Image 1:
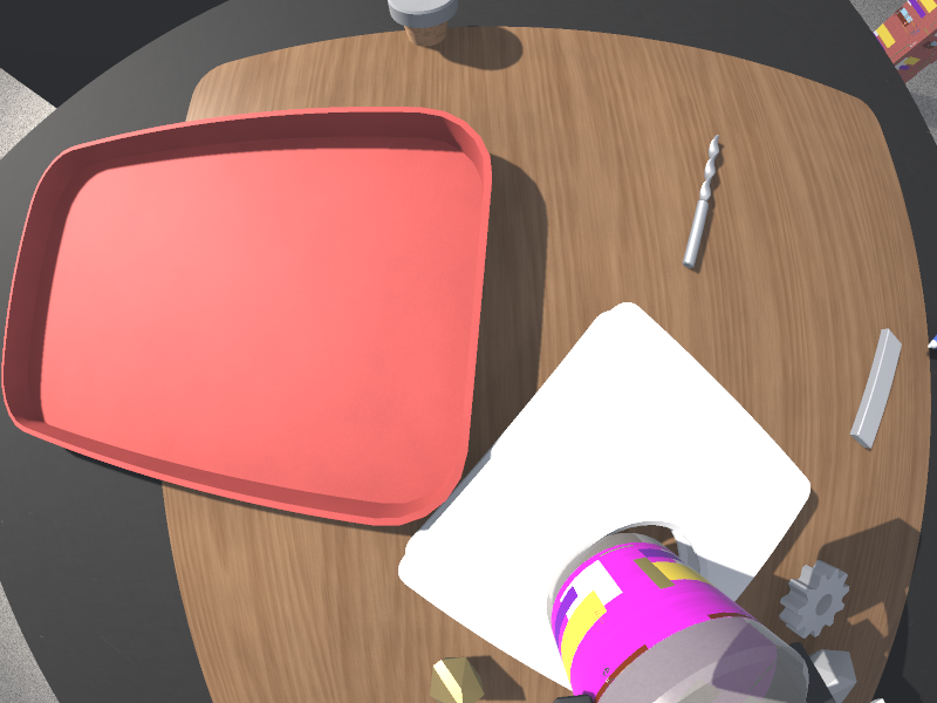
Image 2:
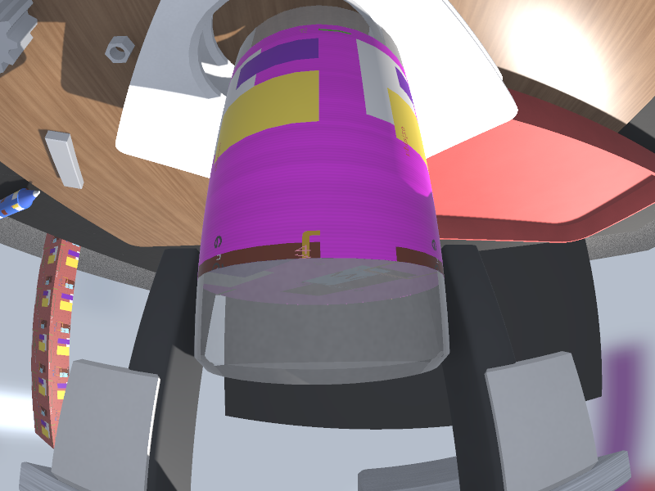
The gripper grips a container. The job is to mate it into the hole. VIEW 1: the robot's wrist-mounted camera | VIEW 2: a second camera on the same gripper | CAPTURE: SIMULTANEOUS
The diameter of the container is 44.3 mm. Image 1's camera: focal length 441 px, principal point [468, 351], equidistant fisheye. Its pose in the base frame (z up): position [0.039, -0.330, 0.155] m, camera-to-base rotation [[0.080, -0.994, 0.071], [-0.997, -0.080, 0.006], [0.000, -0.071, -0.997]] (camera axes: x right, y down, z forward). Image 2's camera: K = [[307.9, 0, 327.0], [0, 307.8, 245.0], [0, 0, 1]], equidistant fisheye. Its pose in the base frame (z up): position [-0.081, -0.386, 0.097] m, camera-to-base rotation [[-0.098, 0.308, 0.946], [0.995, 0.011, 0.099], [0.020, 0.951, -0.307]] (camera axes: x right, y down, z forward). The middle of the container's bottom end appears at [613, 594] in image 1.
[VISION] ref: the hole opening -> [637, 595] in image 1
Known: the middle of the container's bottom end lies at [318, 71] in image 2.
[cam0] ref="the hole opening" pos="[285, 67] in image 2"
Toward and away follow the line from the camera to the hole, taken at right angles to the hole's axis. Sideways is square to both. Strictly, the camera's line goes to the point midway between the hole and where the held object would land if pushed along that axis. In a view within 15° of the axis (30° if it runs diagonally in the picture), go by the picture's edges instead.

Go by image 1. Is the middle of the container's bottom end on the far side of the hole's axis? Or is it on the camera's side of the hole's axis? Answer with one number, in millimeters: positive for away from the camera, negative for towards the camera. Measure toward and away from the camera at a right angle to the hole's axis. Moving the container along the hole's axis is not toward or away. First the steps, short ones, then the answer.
Image 1: leading end at [613, 594], hole at [637, 595]
Image 2: leading end at [318, 71], hole at [285, 67]
Let g be the gap along the axis, d the offset away from image 1's camera, and s the offset to the right in image 1
s ≈ -6.0 mm
In image 1 it looks -5.5 mm out along the axis: 0.58 g + 0.81 d + 0.03 s = -5.5
In image 2 it looks 0.5 mm out along the axis: 0.63 g - 0.55 d + 0.55 s = 0.5
Solving: g = 0.2 mm, d = -6.7 mm
=> -6.7
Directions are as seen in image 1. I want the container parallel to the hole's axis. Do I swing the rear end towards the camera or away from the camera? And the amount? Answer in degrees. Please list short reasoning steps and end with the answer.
If it were straight, the container would be seen about 33° from end-on
It's seen about 33° from end-on
Its rear end leans 33 - 33 = 0°
=> 0°
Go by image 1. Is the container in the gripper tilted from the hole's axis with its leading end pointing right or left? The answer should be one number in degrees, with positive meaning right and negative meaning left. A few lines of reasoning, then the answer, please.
Leading end at [613, 594]
50 mm back along its center line: [676, 683]
If it were straight, that would be at [676, 683]
The difference has a component of 0.0 px right
At about 4.53 px/mm, that's 0.0 / 4.53 = 0.0 mm
Its rear end leans asin(0.0 / 50) = 0° that way
=> 0
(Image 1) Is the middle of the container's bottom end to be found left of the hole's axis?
yes
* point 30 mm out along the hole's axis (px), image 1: [675, 641]
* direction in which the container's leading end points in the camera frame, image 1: [0.00, 0.07, 1.00]
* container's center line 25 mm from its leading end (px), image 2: [319, 142]
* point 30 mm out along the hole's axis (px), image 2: [277, 156]
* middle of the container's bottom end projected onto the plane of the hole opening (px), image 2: [318, 71]
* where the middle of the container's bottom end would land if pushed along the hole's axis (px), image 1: [613, 593]
